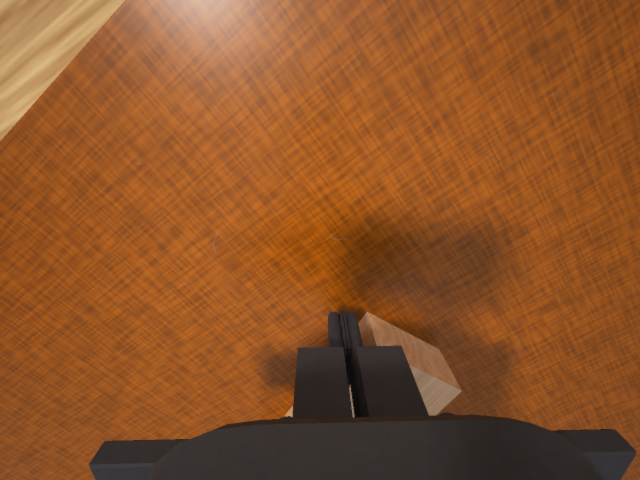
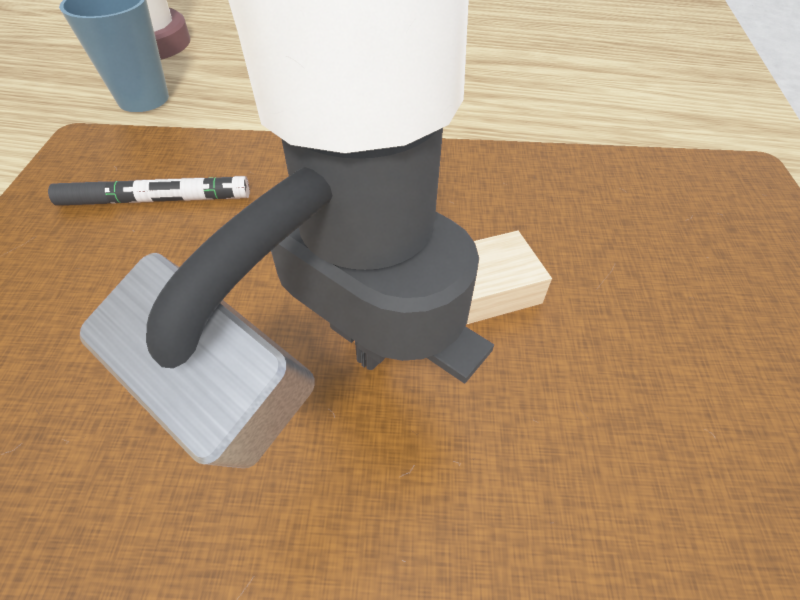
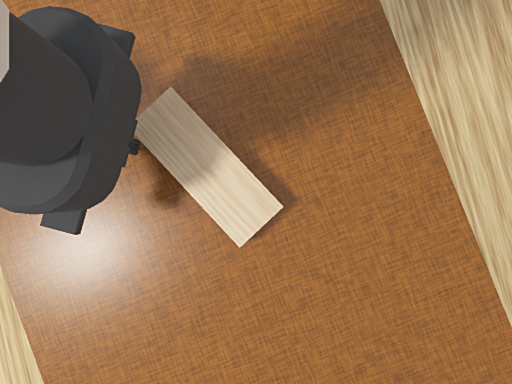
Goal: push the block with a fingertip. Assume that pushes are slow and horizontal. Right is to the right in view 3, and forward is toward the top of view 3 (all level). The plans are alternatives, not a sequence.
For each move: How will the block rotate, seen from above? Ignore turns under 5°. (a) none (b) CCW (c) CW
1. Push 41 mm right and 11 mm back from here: c
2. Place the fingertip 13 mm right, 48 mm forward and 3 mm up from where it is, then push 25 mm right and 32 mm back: a
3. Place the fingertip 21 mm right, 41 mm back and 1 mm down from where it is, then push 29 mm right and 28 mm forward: c
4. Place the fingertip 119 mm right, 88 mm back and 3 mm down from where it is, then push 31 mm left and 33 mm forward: a
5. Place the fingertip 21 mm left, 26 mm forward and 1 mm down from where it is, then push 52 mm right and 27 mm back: a
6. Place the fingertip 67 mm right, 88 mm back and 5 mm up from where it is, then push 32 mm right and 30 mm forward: b
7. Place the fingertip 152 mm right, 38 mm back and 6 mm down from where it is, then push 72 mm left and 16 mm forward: c
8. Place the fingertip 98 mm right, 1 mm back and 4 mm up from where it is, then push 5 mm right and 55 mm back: c
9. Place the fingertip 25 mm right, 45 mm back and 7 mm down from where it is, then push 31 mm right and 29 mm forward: c
